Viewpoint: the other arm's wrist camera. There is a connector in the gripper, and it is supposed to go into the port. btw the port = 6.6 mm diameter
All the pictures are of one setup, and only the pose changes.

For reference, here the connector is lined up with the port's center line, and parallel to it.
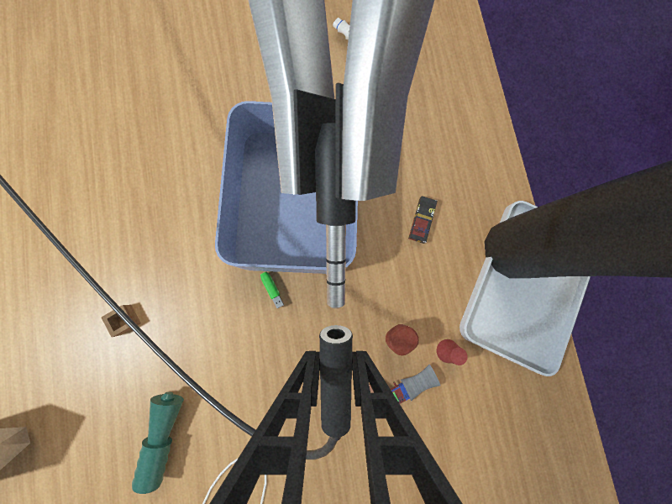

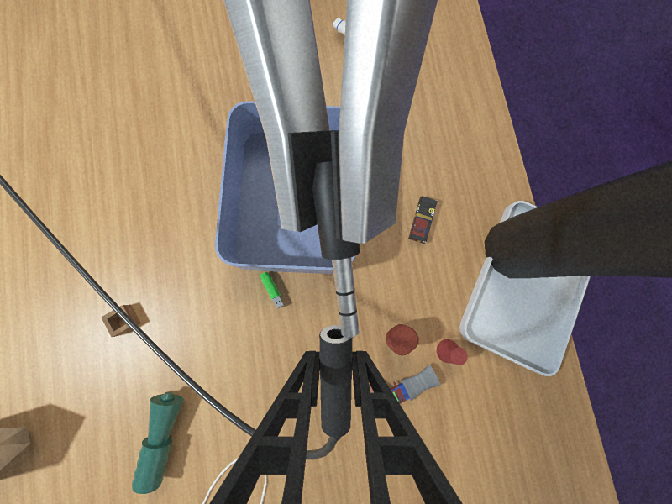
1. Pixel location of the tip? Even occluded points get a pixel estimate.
(350, 334)

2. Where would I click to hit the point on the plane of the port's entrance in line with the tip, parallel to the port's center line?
(350, 338)

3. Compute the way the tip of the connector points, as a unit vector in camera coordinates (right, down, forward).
[0.12, 0.95, 0.30]

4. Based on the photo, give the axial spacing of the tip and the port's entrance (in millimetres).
2

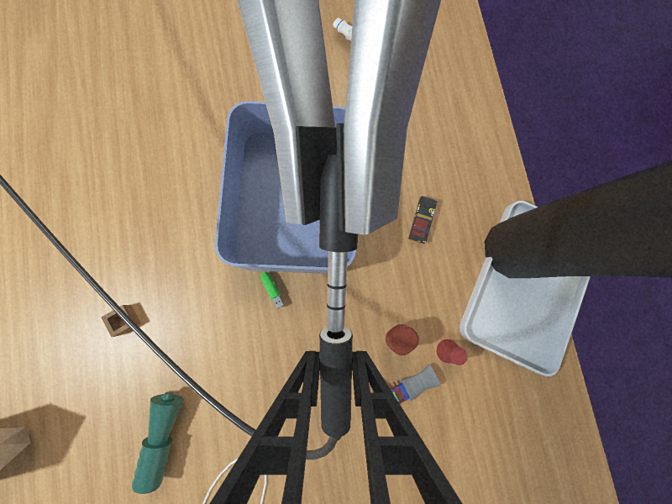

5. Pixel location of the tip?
(335, 329)

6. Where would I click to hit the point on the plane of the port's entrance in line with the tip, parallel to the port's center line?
(335, 336)

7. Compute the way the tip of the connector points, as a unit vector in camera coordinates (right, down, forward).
[-0.03, 0.96, 0.28]

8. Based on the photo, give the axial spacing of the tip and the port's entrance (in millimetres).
3

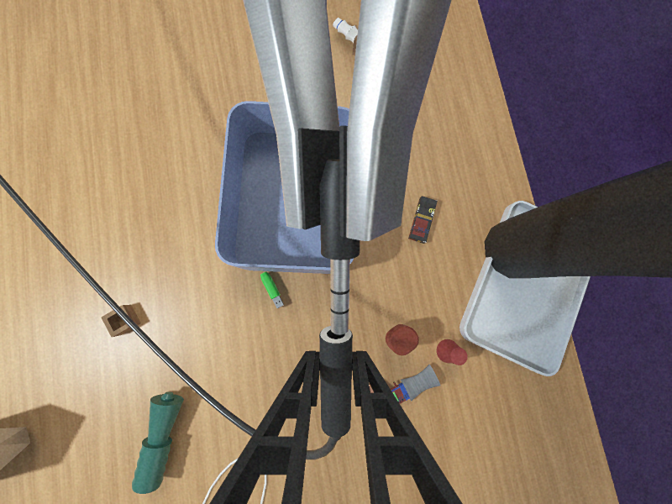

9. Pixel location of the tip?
(339, 331)

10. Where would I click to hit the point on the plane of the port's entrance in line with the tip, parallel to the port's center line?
(339, 335)

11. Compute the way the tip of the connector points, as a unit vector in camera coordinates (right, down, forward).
[0.00, 0.93, 0.37]

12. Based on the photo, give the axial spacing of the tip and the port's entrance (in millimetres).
2

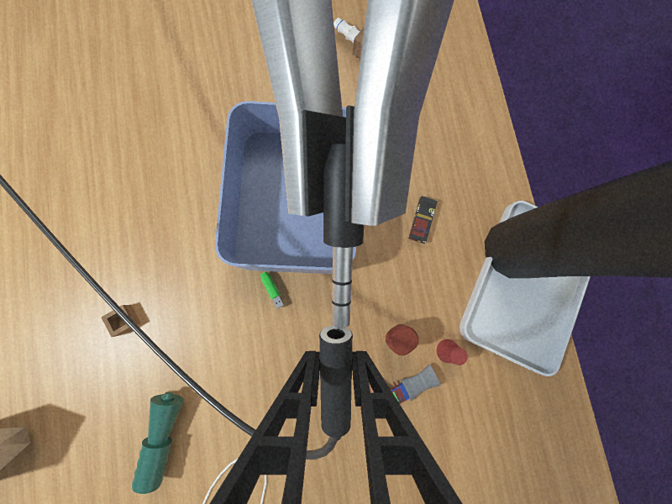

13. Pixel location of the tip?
(340, 325)

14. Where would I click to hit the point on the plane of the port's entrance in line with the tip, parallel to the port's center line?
(340, 339)

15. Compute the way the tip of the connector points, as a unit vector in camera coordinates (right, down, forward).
[-0.02, 0.94, 0.33]

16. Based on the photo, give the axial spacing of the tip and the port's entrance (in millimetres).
6

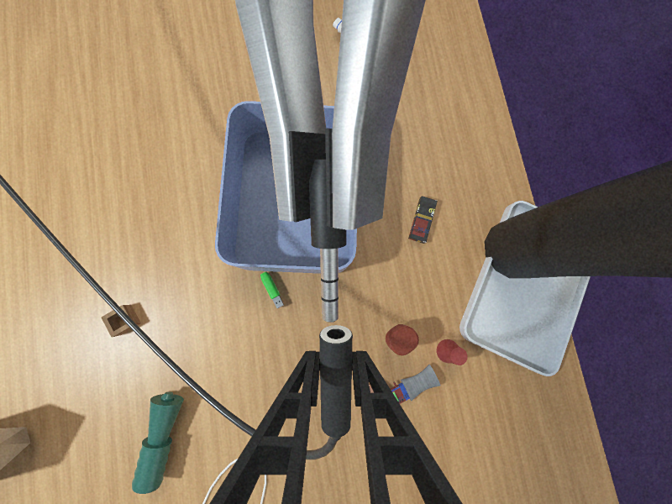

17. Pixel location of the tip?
(330, 319)

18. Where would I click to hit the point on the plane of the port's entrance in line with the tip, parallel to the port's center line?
(330, 323)

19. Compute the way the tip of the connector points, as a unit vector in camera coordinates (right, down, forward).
[0.01, 0.95, 0.31]

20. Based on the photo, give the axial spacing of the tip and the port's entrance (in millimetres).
2

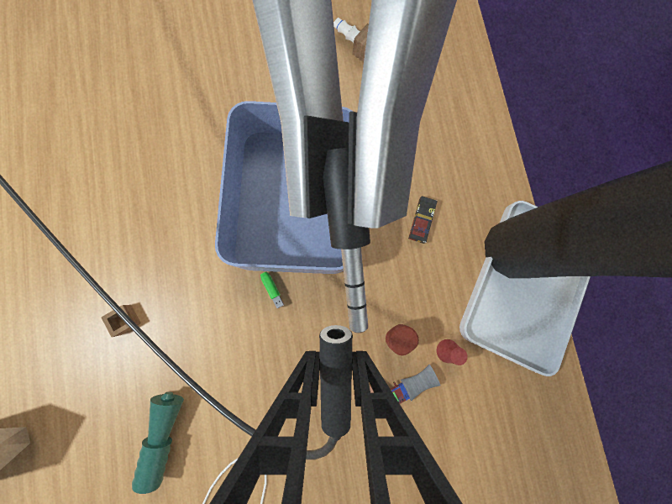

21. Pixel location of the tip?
(359, 329)

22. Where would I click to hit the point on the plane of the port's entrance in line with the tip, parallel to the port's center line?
(358, 342)

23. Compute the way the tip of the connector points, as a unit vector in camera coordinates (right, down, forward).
[0.11, 0.96, 0.26]

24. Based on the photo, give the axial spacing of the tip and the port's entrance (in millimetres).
5

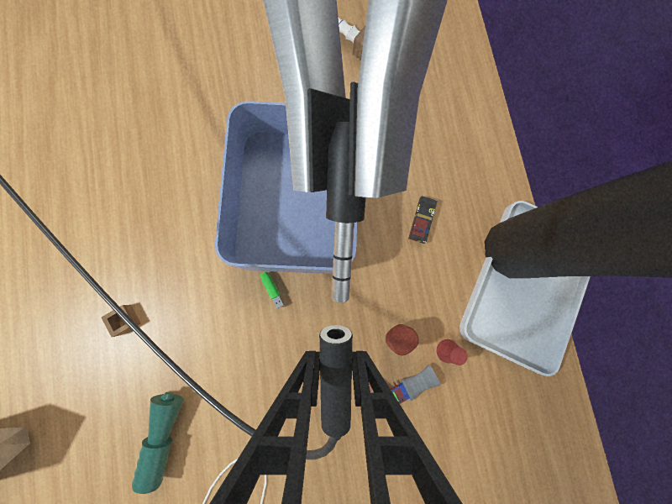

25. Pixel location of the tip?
(340, 300)

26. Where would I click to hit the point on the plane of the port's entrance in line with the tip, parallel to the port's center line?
(340, 329)

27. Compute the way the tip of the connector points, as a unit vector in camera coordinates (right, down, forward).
[-0.05, 0.94, 0.34]

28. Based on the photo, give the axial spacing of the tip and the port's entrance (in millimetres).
12
